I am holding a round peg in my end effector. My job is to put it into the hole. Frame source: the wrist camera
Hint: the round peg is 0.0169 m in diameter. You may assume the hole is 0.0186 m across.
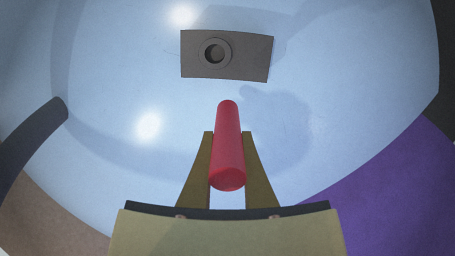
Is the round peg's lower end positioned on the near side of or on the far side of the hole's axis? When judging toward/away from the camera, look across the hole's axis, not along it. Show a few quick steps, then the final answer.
Tip at [227, 109], hole at [214, 54]
Gap along the axis ≈ 34.5 mm
Pushed straight in, it lands at [227, 93]
Its miss has a component of 37.5 px to the far side
Scale that way ≈ 1.02 px/mm
Offset = 37.5 / 1.02 = 36.8 mm
=> Far side

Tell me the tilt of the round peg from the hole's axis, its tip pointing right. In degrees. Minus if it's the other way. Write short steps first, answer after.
Tip at [227, 109]
50 mm back along its center line: [227, 149]
If it were straight, that would be at [227, 152]
The difference has a component of 0.6 px left
At about 1.84 px/mm, that's 0.6 / 1.84 = 0.3 mm
Its back end leans asin(0.3 / 50) = 0° that way
=> 0

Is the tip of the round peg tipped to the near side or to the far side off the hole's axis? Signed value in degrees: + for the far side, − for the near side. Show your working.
If it were straight, the round peg would be seen about 27° from end-on
It's seen about 25° from end-on
Its back end leans 27 - 25 = 2° to the near side, so its tip points to the far side
=> 2
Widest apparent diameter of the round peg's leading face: 21 px
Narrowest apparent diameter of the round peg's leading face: 19 px
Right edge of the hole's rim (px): [224, 55]
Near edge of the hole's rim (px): [215, 44]
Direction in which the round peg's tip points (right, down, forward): [0.00, -0.52, 0.85]
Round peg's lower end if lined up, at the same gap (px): [211, 61]
